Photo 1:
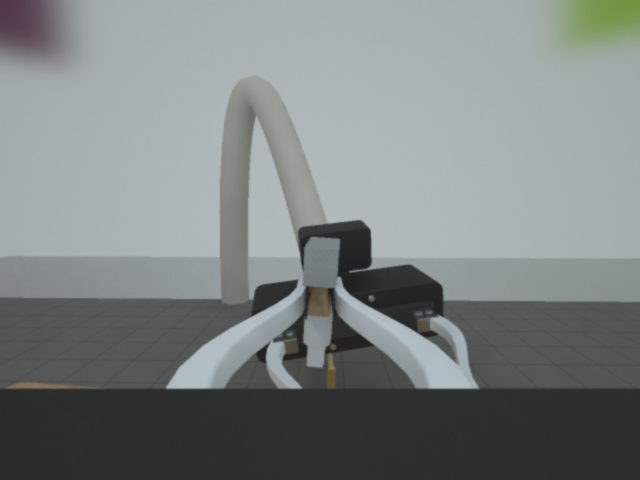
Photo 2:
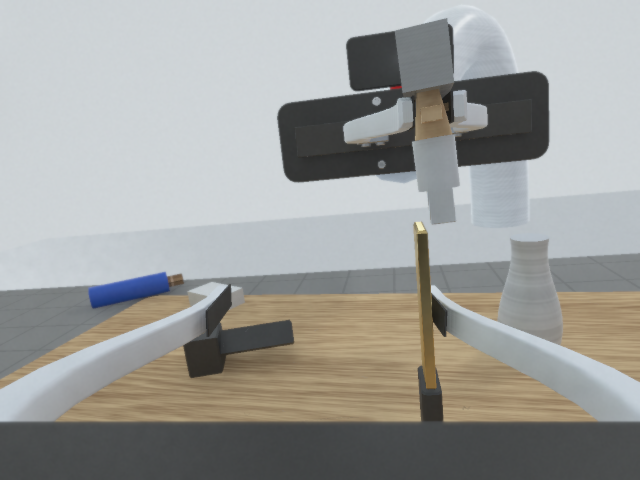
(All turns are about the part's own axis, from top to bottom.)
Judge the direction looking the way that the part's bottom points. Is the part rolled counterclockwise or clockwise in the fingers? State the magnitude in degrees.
5° clockwise
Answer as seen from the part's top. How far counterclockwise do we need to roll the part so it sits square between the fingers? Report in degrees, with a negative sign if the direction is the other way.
5
